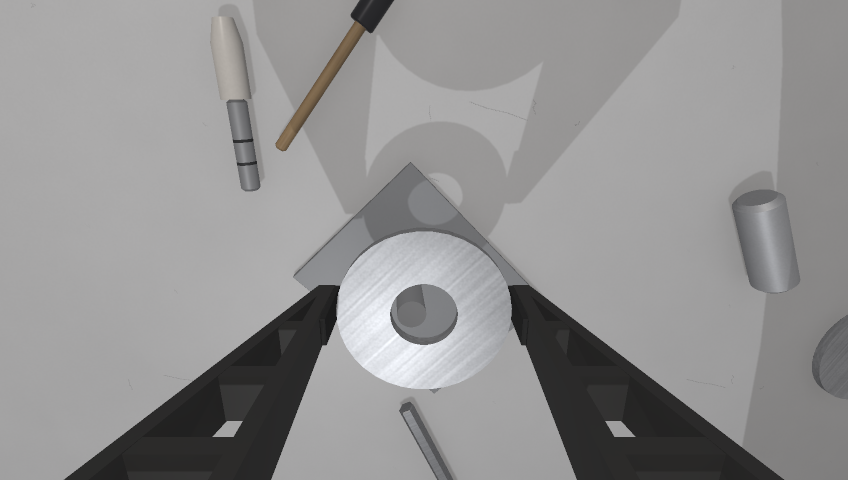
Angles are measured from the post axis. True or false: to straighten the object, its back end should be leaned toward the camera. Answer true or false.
false

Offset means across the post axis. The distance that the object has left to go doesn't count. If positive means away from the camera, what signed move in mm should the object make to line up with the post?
+6.8 mm

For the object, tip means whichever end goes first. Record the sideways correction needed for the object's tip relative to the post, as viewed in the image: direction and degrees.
Left, 5°

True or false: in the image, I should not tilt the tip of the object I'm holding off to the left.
False

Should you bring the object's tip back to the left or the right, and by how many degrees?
The left, 5°

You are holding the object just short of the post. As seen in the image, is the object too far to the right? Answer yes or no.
Yes
